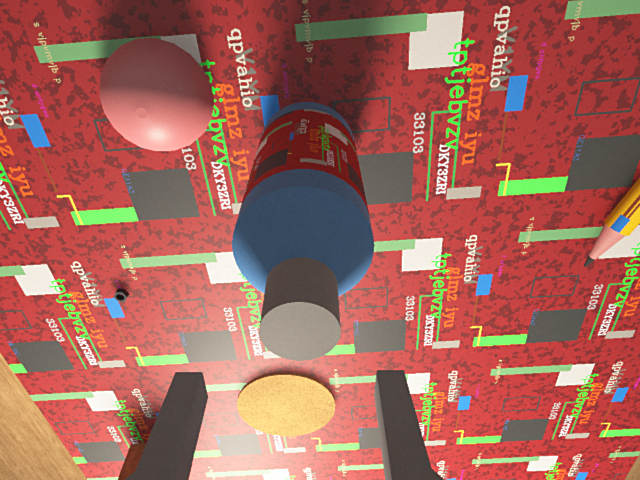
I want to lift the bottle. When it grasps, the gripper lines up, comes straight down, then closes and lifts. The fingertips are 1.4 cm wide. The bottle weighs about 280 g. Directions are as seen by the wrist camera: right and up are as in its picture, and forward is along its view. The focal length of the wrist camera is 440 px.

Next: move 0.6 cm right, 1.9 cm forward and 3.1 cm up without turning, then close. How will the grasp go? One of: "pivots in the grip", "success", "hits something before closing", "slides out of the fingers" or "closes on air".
success
